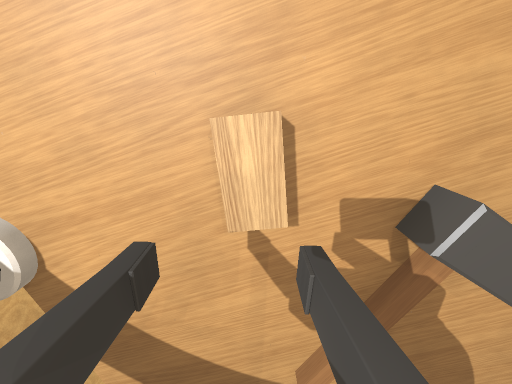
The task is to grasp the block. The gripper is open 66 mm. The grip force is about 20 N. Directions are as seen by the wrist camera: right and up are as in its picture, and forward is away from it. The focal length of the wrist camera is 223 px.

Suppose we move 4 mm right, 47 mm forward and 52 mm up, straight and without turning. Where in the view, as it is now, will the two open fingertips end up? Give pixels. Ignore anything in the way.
(193, 162) and (289, 165)

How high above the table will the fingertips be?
38 mm

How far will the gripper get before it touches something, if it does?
All the way

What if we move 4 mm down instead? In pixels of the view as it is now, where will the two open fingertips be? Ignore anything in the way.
(158, 269) and (297, 272)

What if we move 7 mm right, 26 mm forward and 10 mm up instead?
(190, 228) and (302, 231)

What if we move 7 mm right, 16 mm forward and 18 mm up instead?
(184, 218) and (305, 221)

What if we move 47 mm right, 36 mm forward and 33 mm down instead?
(257, 295) and (360, 297)
